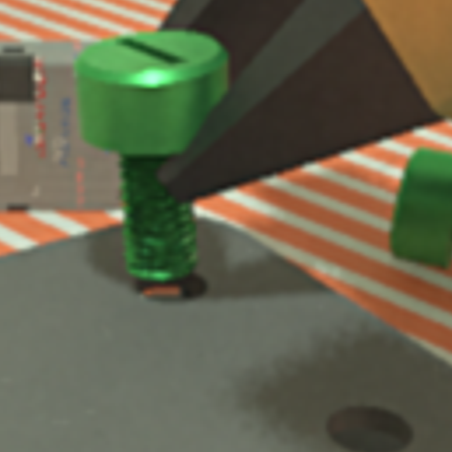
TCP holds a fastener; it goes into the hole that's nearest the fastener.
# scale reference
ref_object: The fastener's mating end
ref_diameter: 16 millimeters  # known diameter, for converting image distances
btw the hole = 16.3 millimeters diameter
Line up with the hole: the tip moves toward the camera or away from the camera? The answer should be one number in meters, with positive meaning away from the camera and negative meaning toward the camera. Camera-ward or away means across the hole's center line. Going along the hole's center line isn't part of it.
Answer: 0.0009

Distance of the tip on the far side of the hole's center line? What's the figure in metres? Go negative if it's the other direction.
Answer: -0.0009

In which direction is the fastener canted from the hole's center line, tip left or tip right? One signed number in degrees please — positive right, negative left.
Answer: 4.7

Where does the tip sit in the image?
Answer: [161, 265]

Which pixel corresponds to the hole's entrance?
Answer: [171, 285]

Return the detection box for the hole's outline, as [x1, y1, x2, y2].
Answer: [134, 267, 208, 303]

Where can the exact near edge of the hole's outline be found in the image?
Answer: [170, 303]

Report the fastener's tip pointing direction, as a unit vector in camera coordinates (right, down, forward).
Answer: [0.05, 0.83, 0.55]

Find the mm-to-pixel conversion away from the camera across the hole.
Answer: 2.2

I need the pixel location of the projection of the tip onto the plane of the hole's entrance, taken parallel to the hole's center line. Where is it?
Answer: [160, 286]
